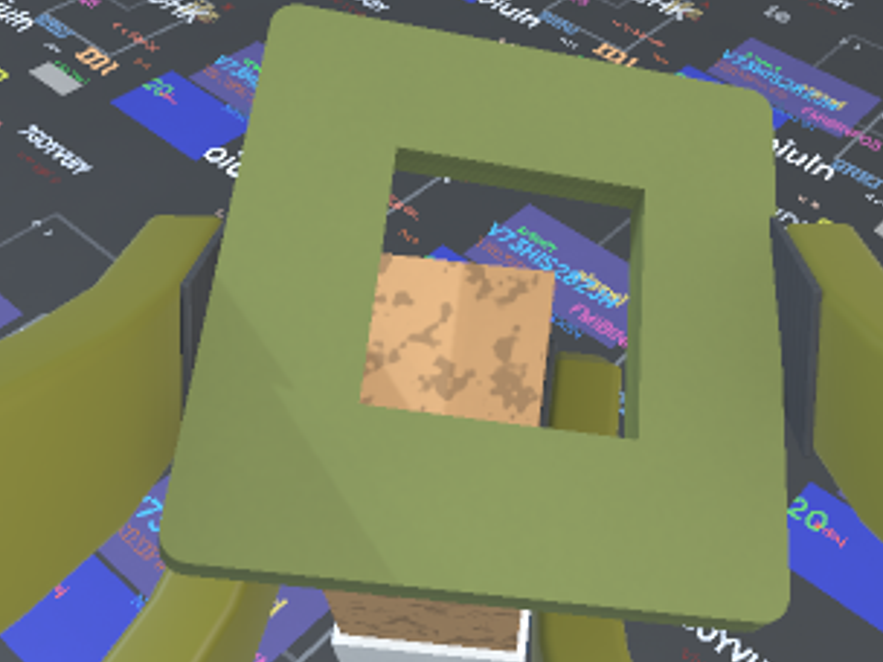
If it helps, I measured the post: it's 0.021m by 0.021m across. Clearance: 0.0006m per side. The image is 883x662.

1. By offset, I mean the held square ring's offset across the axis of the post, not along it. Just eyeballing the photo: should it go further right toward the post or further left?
It should go further left.

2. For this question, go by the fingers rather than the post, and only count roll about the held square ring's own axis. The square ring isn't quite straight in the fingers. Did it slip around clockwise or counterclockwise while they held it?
It slipped around clockwise, 3 degrees.

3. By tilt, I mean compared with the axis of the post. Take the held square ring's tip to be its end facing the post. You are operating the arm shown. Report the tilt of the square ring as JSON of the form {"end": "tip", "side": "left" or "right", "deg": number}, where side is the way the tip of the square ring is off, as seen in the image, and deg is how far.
{"end": "tip", "side": "left", "deg": 12}

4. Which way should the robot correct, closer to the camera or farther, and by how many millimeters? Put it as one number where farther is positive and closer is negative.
-2.1 mm

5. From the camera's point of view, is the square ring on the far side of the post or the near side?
The far side

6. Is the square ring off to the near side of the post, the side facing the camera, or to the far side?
far

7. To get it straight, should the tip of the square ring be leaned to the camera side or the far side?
Lean it 2° to the camera side.

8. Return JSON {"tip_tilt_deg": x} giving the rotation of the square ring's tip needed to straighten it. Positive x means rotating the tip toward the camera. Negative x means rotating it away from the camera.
{"tip_tilt_deg": 2}

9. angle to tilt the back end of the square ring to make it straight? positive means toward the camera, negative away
-2°

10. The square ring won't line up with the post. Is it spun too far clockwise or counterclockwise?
It's spun 3° too far counterclockwise.

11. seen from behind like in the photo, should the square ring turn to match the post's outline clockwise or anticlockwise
clockwise

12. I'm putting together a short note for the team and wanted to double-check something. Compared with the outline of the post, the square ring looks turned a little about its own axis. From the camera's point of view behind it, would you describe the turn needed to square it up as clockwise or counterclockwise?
Clockwise
